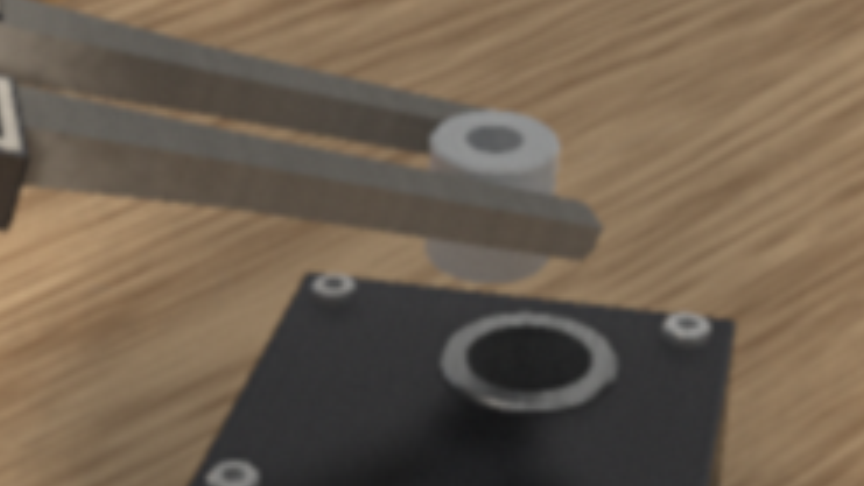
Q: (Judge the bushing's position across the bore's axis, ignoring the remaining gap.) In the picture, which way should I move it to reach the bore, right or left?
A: right
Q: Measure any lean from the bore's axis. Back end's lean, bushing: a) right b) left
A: a
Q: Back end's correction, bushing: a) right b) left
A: b
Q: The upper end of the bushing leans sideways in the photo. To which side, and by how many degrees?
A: Right, 2°
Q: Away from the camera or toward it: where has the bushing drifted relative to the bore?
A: Away from it
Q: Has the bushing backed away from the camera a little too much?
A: Yes
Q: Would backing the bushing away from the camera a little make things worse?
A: Yes
